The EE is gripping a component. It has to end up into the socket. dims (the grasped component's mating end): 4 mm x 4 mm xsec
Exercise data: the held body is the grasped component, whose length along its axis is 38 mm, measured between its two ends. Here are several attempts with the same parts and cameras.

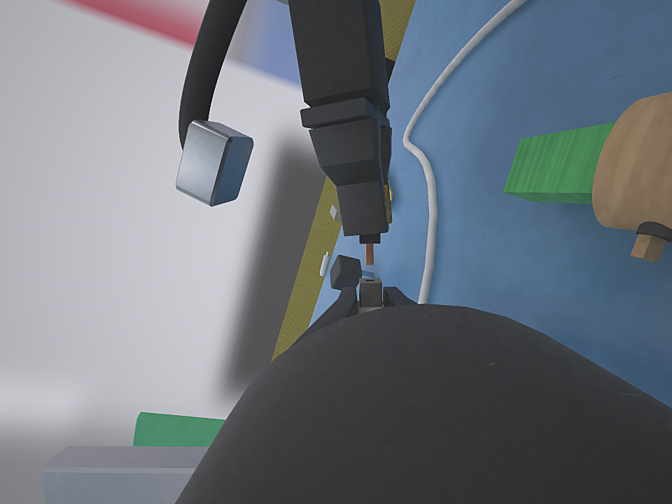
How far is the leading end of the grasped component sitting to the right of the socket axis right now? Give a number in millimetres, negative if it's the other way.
-0.3
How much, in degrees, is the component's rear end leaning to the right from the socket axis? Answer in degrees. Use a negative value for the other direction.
0.1
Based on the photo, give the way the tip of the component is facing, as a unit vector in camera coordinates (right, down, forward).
[0.02, 0.99, 0.14]

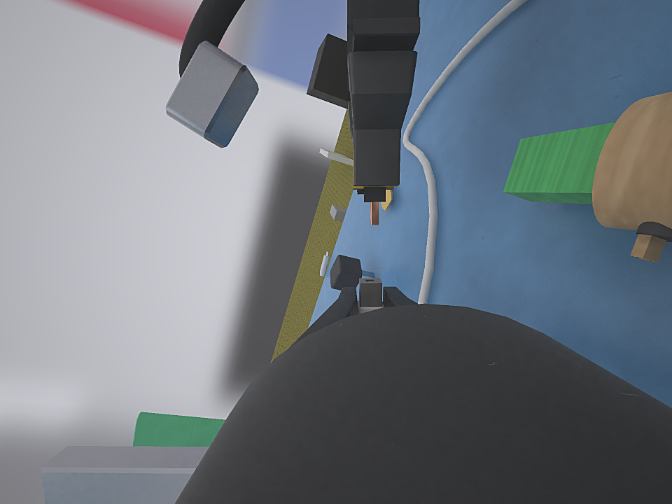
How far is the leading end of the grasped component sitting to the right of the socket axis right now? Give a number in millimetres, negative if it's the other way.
2.5
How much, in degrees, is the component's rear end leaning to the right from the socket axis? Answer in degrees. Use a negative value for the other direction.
0.0
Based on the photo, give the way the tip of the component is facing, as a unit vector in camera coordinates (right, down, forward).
[0.02, 0.99, 0.14]

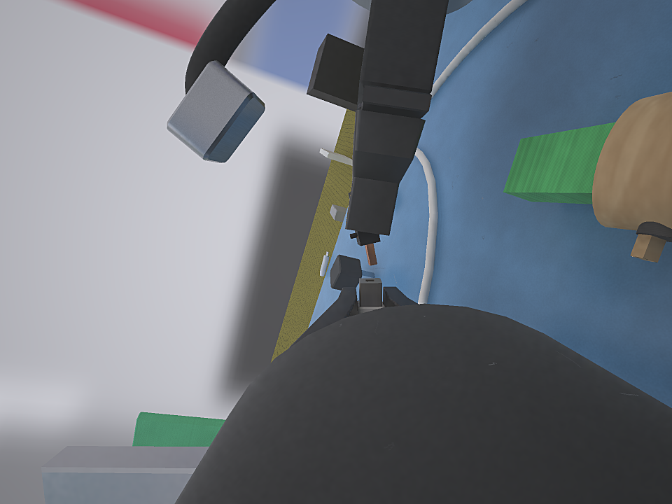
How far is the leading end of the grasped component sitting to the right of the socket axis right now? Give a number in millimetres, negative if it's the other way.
1.5
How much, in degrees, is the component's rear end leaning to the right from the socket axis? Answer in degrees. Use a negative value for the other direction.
-10.6
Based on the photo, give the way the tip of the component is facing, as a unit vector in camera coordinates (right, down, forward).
[0.21, 0.97, 0.13]

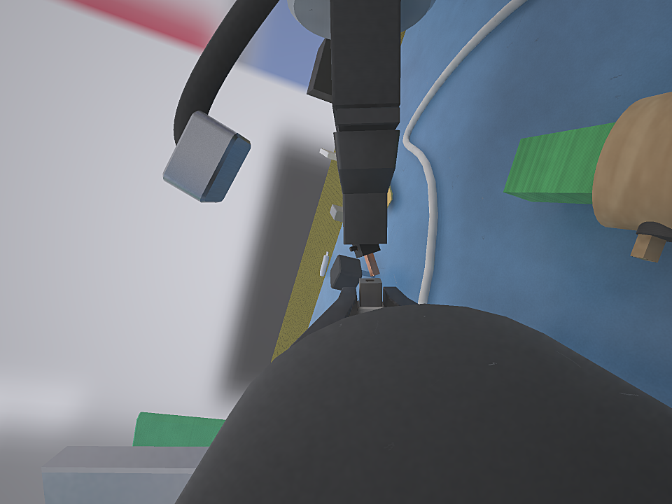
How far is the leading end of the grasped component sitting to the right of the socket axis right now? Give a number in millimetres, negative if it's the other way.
2.7
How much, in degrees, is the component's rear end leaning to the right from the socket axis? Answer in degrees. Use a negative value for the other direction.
-18.0
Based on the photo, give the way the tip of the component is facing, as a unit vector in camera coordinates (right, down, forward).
[0.31, 0.95, -0.05]

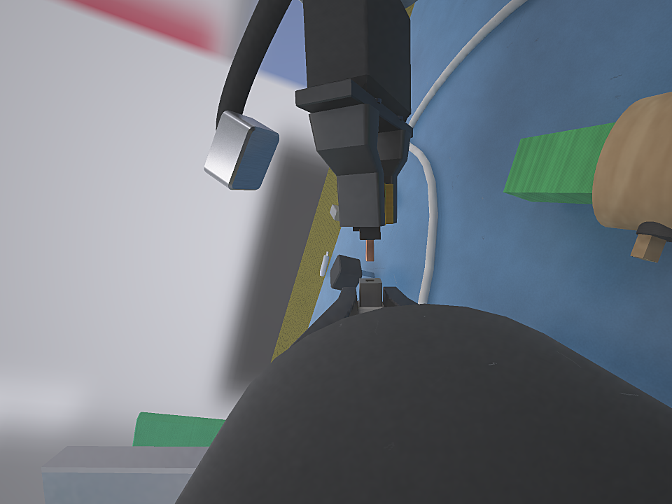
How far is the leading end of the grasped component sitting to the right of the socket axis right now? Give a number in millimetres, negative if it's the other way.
0.0
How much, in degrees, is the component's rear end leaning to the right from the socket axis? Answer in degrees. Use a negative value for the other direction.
-0.1
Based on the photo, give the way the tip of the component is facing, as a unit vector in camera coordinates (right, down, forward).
[0.03, 0.99, 0.15]
